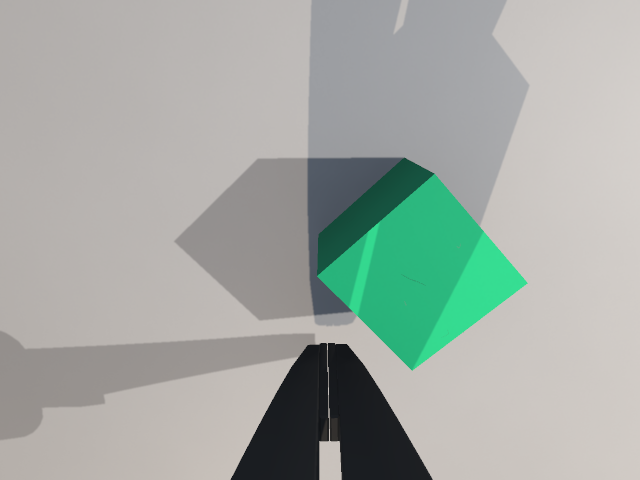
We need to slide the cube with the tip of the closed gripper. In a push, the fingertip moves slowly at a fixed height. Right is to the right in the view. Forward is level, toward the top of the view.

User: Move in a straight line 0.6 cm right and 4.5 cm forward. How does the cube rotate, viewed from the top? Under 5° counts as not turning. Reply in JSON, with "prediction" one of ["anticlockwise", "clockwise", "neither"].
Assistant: {"prediction": "clockwise"}

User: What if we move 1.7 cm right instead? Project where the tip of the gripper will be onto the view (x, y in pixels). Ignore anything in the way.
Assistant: (379, 353)

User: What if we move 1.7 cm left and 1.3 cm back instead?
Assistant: (278, 387)

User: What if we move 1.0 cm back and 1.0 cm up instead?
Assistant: (327, 397)
